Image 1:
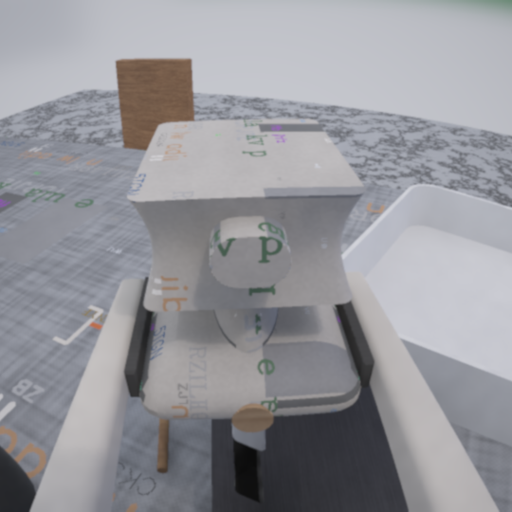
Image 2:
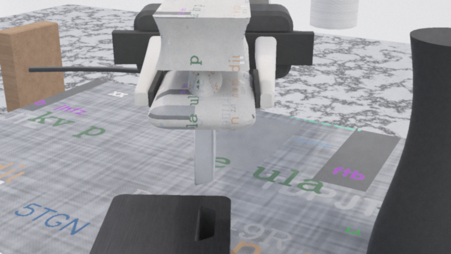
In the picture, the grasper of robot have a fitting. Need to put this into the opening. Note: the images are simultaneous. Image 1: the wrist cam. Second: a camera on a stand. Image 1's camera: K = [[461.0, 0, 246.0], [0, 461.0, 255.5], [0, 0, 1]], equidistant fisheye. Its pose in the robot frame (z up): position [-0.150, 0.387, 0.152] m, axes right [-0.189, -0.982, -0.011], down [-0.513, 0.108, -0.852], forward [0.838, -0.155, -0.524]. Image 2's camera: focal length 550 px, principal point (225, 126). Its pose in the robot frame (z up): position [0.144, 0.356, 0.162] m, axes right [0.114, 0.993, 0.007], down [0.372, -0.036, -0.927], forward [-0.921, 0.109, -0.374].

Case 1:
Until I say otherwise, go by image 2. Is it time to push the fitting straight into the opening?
Yes. It's lined up and straight, so push it straight in.
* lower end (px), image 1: (246, 408)
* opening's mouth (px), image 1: (247, 462)
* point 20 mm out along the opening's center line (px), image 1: (246, 423)
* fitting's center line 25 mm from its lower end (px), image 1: (245, 340)
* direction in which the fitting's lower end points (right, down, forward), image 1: [0.01, 0.85, 0.52]
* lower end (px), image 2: (205, 170)
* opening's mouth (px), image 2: (206, 222)
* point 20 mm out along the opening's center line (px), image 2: (205, 183)
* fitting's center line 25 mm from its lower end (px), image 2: (205, 116)
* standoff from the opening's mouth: 26.6 mm
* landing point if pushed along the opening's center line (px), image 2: (206, 222)
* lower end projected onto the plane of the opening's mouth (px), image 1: (247, 461)
